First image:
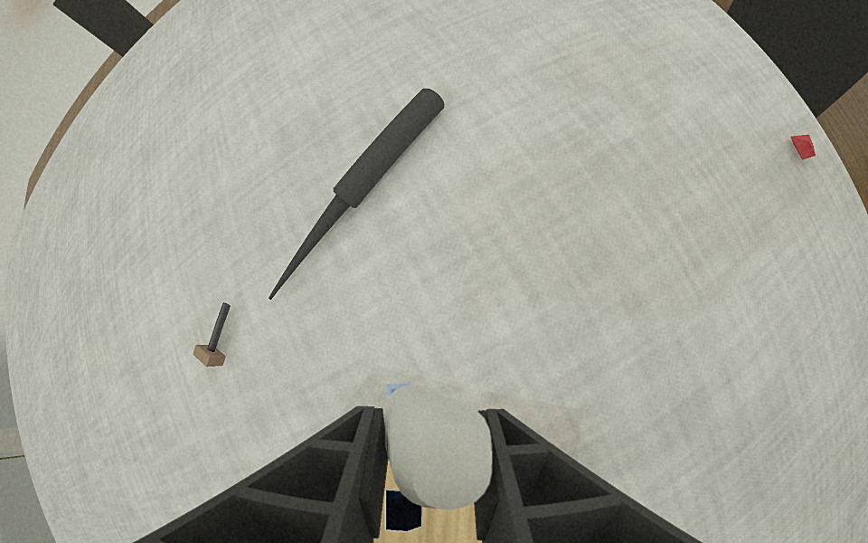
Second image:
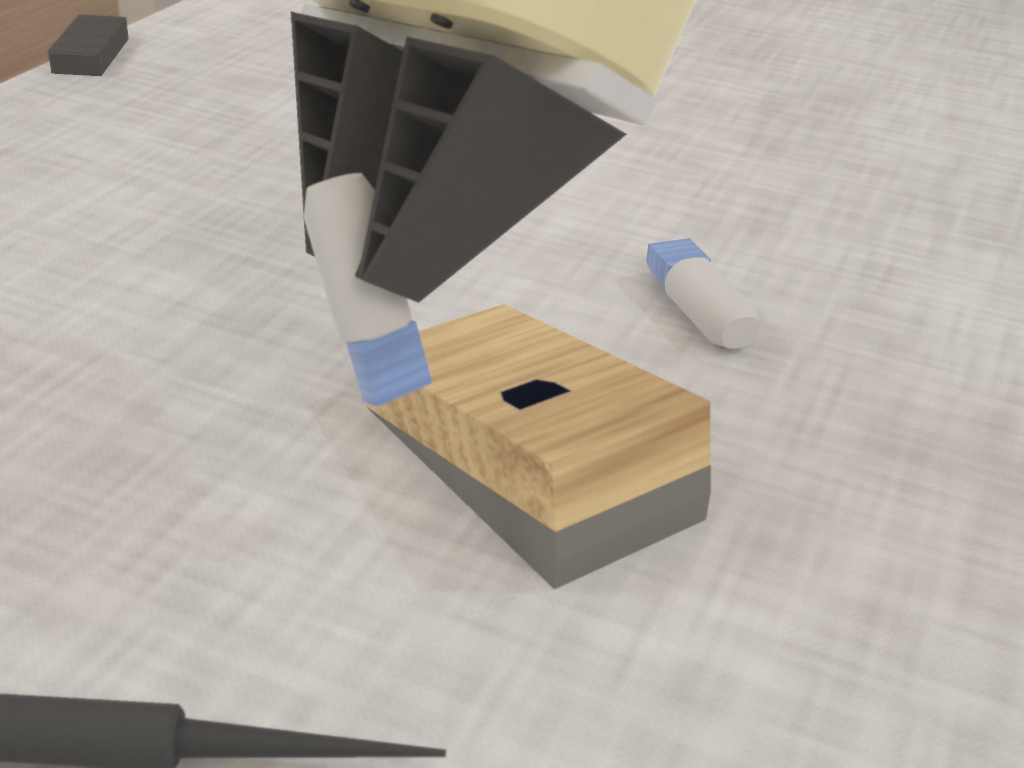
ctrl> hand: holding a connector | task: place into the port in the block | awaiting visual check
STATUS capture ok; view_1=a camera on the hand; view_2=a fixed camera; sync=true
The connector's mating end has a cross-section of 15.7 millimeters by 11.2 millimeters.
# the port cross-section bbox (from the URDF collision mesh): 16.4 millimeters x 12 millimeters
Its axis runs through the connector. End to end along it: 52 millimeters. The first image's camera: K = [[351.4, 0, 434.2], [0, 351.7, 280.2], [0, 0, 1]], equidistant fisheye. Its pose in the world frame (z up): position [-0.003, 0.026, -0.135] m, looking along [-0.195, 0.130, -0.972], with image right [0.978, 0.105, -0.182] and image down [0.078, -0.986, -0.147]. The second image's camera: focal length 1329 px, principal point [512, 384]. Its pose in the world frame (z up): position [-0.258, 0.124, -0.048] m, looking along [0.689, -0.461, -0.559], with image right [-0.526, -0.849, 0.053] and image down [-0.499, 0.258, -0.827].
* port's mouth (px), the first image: [403, 511]
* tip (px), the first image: [406, 411]
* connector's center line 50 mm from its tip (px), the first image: [449, 464]
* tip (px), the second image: [393, 392]
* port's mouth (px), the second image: [532, 393]
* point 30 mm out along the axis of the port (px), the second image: [525, 284]
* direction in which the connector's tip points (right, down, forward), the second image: [0.23, 0.92, 0.31]
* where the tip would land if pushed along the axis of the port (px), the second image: [398, 439]
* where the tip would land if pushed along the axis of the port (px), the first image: [409, 402]

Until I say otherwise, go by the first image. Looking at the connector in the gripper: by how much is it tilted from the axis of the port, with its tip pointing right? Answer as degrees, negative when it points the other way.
-10

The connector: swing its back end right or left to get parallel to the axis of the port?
left

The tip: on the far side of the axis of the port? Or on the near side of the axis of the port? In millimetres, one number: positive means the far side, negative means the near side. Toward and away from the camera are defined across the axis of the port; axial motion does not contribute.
-39.3

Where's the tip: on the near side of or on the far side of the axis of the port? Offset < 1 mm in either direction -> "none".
near side

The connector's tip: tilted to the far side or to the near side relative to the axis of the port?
far side

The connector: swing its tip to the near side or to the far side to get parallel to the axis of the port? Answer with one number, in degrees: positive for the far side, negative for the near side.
-6

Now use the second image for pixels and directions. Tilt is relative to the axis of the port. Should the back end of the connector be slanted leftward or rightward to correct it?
It should be slanted rightward.

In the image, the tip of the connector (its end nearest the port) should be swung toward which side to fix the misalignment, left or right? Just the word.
left

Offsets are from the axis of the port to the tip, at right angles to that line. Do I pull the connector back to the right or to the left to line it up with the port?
right

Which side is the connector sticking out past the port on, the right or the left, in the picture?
left
